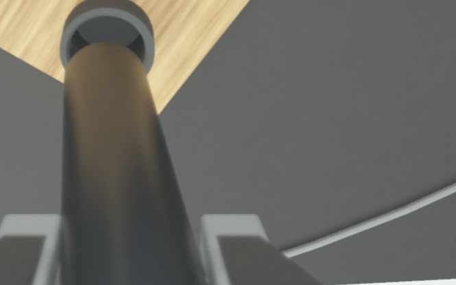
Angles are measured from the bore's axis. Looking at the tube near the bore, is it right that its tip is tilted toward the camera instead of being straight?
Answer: No
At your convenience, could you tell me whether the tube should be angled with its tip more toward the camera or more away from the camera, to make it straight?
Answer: Toward
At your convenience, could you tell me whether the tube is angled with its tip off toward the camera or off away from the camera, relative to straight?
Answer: Away
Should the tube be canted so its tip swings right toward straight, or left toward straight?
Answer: Right
